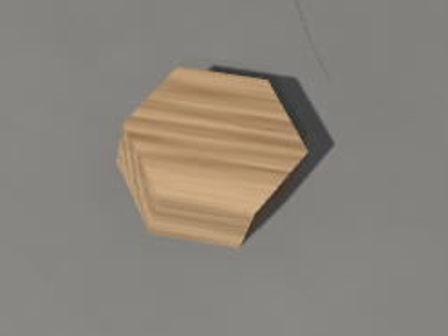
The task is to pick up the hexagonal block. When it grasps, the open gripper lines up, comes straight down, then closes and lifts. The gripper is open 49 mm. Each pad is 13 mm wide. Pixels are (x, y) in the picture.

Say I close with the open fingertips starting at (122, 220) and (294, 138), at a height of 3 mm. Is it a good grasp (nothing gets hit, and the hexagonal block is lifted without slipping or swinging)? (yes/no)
yes
